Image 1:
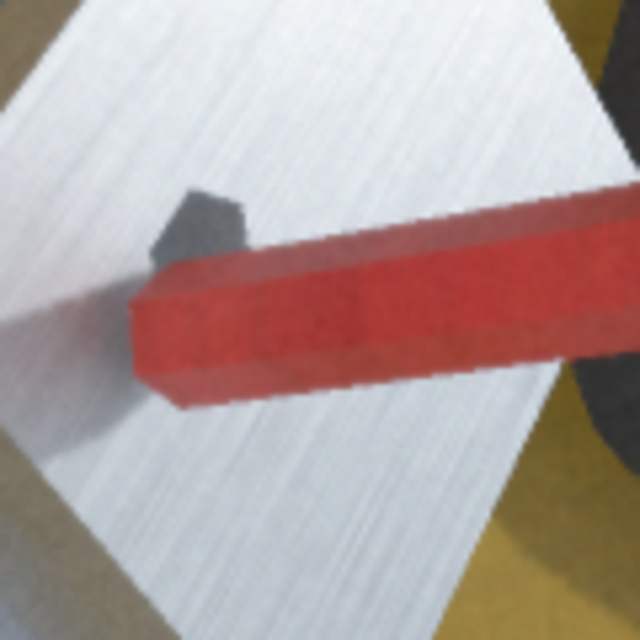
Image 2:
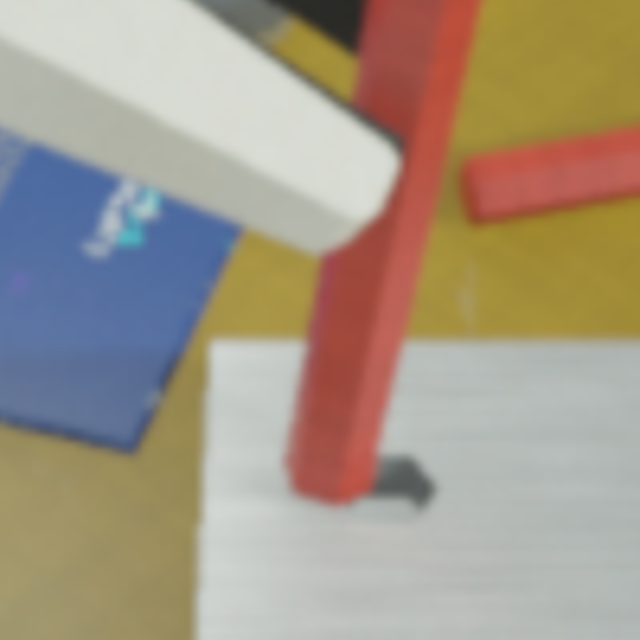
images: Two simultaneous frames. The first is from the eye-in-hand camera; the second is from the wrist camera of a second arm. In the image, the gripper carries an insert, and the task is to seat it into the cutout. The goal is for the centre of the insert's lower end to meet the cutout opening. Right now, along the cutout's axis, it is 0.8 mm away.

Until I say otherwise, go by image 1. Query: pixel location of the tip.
(167, 337)

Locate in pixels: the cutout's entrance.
(203, 264)

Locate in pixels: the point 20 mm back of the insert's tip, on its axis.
(447, 294)

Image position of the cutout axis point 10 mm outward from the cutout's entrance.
(334, 276)

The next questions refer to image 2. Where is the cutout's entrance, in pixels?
(385, 489)

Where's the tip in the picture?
(324, 481)

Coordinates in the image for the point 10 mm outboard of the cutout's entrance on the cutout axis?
(387, 413)

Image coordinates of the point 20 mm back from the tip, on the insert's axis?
(361, 306)

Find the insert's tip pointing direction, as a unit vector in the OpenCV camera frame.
[-0.13, 0.70, 0.70]

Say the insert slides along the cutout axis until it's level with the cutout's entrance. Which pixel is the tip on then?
(324, 487)

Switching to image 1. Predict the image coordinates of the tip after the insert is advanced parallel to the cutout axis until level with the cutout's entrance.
(156, 336)

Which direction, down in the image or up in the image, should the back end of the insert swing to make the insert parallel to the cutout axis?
Down

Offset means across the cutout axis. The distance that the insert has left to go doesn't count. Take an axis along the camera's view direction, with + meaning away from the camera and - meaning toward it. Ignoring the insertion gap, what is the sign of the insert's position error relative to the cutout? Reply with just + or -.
-

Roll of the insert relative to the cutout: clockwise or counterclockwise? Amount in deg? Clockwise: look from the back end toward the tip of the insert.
19 deg clockwise

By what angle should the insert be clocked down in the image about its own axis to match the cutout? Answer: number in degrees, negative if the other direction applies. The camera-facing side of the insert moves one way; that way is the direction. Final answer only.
19

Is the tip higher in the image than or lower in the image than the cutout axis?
Lower

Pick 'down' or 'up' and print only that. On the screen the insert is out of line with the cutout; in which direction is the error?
down
